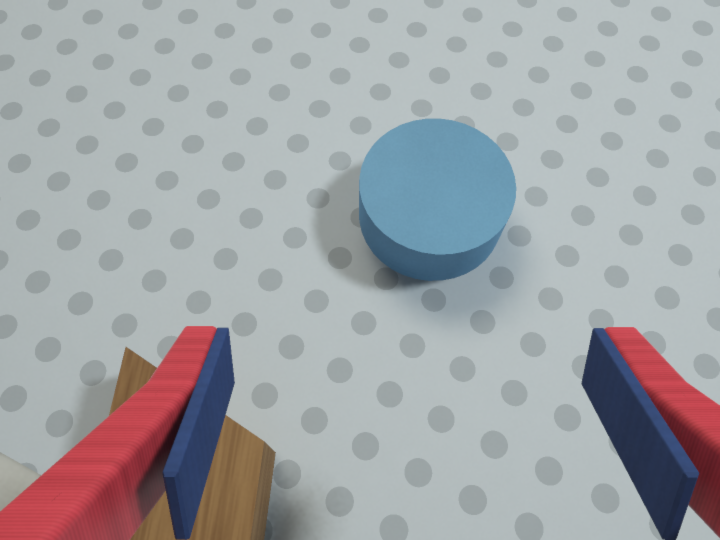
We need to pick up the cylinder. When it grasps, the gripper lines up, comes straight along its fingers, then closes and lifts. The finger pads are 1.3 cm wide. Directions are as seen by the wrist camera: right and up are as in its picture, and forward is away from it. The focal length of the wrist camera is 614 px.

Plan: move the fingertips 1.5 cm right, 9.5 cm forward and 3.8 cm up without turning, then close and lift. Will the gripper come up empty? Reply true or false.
false
